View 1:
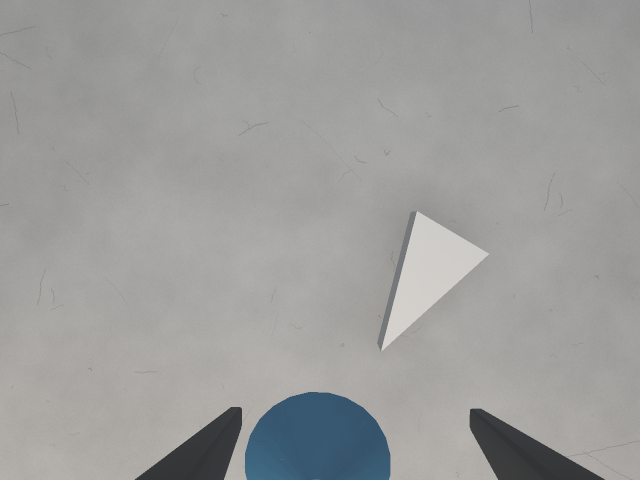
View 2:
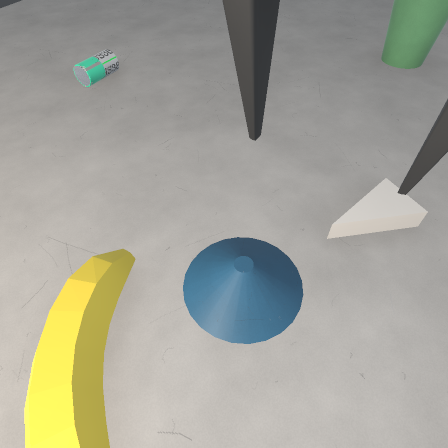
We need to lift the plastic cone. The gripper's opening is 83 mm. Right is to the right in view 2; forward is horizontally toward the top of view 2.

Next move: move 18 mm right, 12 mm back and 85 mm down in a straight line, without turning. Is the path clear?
No.
